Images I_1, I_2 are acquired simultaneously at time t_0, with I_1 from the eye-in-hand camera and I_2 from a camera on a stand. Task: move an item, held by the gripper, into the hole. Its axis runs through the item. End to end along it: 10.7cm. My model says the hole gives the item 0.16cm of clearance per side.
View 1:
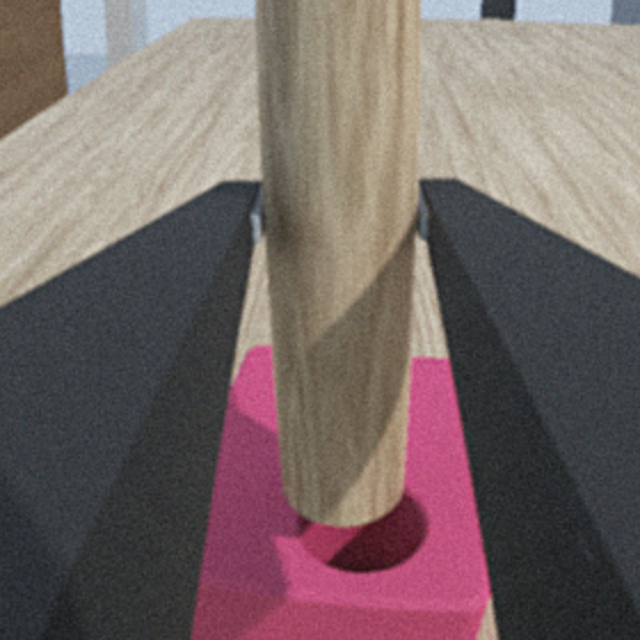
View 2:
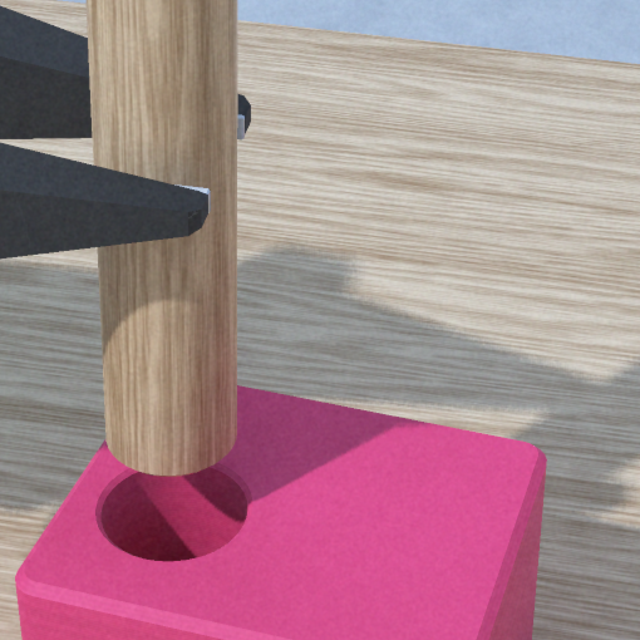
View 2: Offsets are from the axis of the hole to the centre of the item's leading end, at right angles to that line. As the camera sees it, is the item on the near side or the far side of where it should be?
the far side
